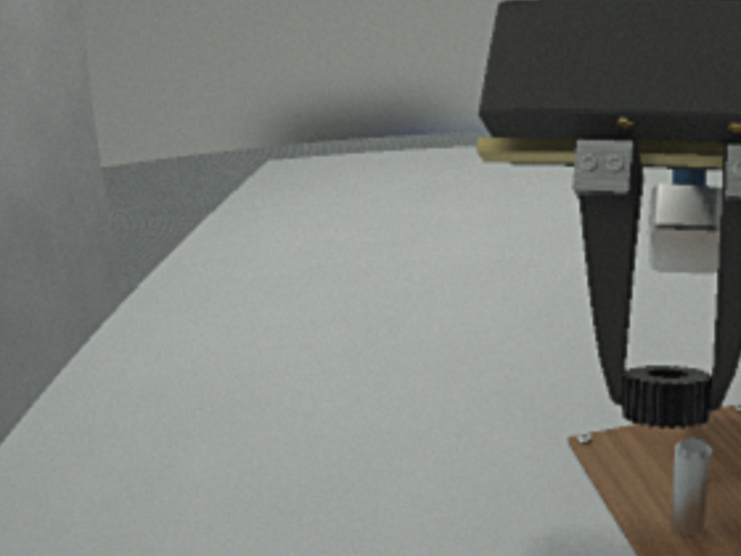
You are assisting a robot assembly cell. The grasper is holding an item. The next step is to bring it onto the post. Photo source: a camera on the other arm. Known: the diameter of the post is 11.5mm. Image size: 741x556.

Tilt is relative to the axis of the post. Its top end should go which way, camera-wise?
Toward the camera.
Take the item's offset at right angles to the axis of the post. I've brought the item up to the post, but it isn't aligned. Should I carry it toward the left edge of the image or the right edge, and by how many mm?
The right edge, 9 mm
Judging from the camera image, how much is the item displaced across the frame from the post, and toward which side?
9 mm toward the left
